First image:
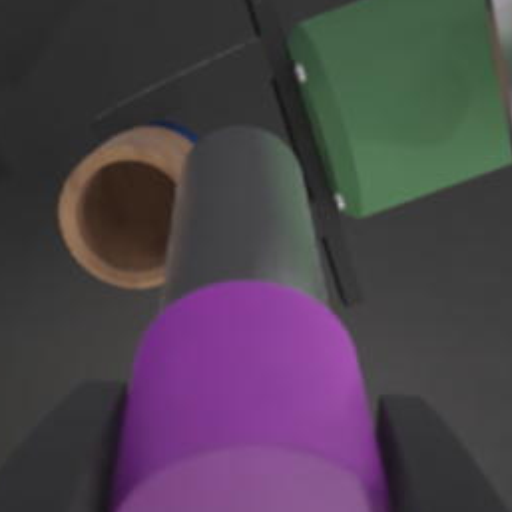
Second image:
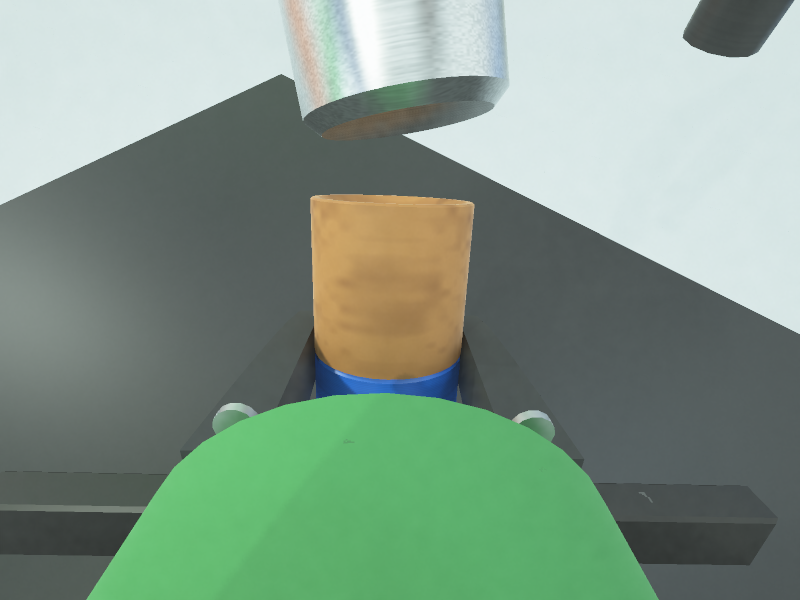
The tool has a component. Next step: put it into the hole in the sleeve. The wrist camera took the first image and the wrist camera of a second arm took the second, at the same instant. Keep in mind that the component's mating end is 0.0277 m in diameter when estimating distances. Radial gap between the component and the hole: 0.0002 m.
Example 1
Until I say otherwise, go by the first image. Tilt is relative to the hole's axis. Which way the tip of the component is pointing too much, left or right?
It points too much to the left.
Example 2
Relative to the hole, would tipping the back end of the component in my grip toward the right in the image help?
No
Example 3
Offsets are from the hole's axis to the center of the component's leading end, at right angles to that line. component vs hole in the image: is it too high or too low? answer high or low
high
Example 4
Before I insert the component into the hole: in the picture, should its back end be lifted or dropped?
Lifted
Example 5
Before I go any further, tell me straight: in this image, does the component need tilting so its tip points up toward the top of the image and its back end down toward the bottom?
No
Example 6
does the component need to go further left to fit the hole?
yes
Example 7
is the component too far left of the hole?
no
